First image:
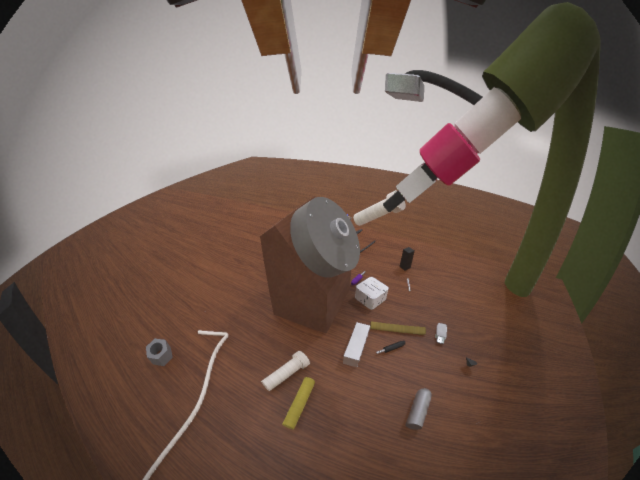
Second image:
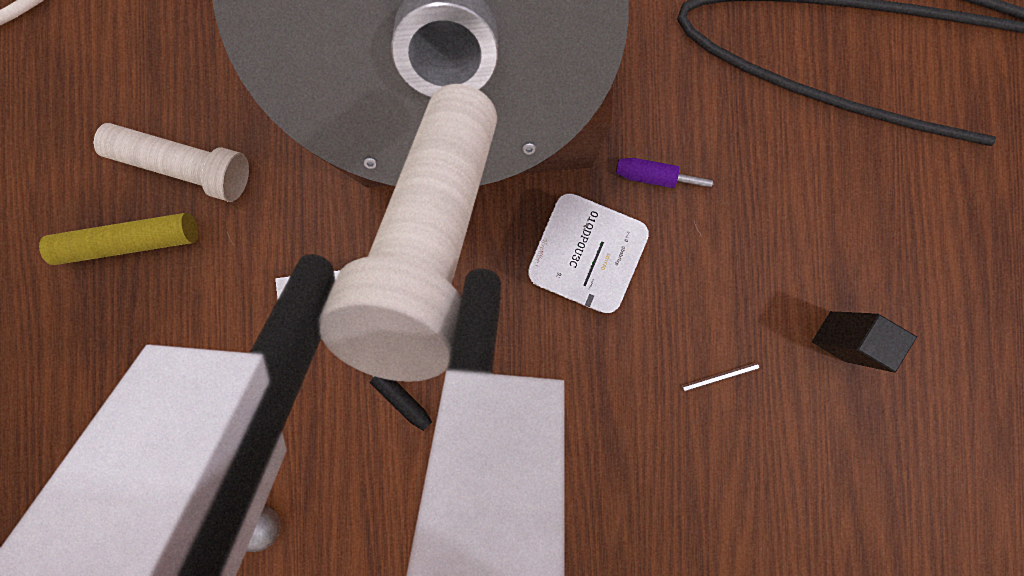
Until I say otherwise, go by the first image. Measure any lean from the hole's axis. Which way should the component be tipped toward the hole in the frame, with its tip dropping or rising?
dropping
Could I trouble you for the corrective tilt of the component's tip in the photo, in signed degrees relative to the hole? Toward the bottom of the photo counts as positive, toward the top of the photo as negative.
+2°
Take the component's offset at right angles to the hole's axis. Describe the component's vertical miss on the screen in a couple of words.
Too far down
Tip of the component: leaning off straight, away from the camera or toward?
Away
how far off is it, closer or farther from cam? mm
farther, 5.0 mm
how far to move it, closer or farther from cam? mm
closer, 5.0 mm
